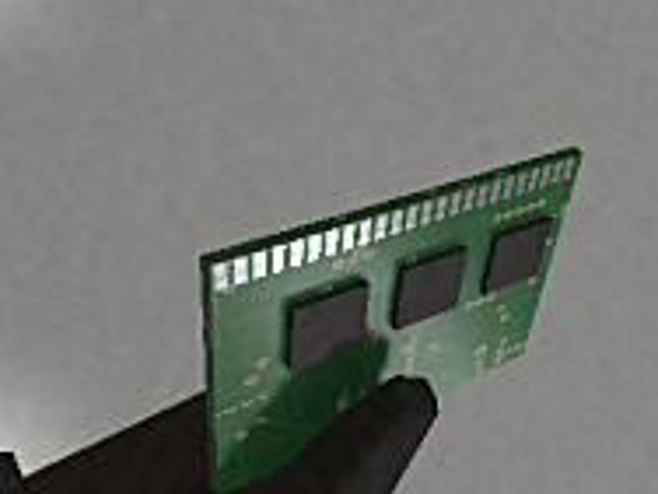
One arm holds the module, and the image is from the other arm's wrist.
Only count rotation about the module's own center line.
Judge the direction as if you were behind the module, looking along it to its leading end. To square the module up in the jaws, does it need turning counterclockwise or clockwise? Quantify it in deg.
12.8° counterclockwise
